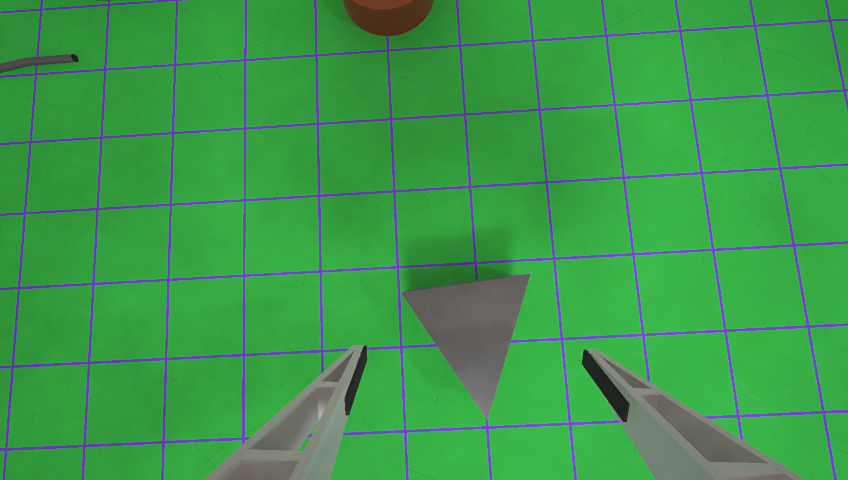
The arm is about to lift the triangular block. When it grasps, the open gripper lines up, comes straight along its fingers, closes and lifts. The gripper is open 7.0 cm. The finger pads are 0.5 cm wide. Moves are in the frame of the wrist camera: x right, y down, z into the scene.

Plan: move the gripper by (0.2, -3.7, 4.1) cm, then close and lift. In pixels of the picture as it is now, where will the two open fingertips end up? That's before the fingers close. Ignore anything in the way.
(387, 239) and (544, 241)

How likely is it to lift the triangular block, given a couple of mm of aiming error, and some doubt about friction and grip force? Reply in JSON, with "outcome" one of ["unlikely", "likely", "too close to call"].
{"outcome": "unlikely"}
